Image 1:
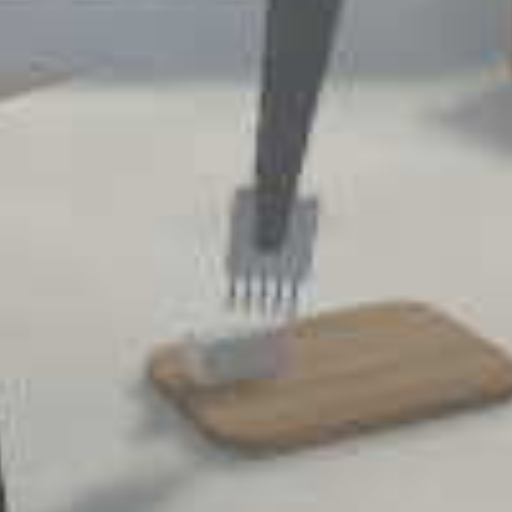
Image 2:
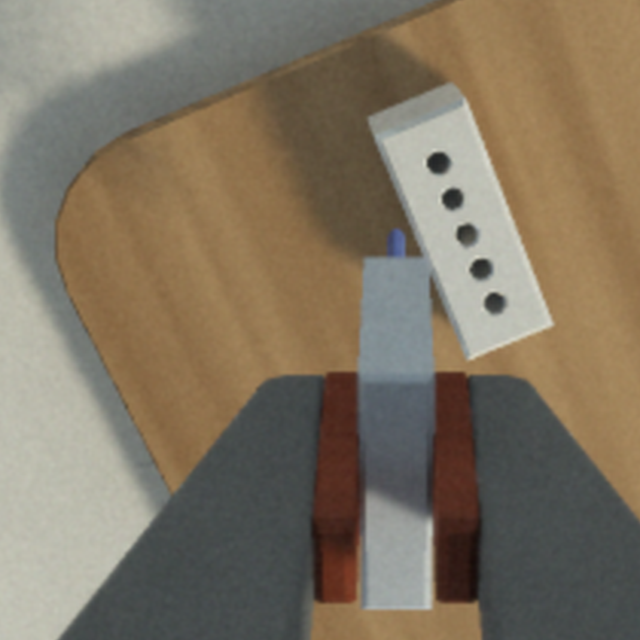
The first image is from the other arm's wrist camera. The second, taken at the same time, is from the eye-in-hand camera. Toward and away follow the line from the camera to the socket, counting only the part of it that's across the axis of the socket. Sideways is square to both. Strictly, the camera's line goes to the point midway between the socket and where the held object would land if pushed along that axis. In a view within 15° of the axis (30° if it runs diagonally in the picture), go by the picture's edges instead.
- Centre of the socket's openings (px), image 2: x=466, y=234
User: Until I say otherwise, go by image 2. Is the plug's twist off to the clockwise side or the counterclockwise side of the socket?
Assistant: clockwise
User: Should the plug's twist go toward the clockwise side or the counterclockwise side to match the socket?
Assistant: counterclockwise
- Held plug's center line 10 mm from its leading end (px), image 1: x=268, y=256
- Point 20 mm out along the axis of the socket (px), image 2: x=517, y=330
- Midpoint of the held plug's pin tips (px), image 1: x=260, y=312
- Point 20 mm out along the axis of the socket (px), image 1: x=233, y=212
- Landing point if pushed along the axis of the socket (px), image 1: x=260, y=338
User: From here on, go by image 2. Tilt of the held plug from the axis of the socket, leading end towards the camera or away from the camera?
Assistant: Towards
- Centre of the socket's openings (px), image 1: x=237, y=328
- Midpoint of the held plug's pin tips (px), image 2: x=396, y=312
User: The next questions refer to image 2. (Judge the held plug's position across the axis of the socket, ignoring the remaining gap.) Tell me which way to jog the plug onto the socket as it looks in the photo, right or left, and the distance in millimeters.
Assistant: Right, 6 millimeters
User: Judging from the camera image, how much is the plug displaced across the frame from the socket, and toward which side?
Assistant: 6 mm toward the left
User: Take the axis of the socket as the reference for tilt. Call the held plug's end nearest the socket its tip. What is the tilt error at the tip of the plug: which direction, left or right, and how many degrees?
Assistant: Right, 7°
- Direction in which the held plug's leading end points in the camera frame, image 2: [0.00, -0.46, 0.89]
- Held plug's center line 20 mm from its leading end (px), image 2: x=396, y=493
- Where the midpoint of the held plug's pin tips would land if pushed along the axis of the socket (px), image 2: x=390, y=291
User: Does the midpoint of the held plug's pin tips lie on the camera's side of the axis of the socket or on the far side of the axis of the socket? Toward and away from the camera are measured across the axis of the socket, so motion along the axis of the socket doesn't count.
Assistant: Far side
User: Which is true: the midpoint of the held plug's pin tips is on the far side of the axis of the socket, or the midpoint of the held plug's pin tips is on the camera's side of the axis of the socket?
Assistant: Far side
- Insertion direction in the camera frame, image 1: [0.06, 0.84, 0.54]
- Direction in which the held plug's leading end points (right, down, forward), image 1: [-0.10, 0.79, 0.61]
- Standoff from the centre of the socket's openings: 4 mm
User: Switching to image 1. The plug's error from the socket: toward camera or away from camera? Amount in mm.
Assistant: Toward camera, 5 mm.
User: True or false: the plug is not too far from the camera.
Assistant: True
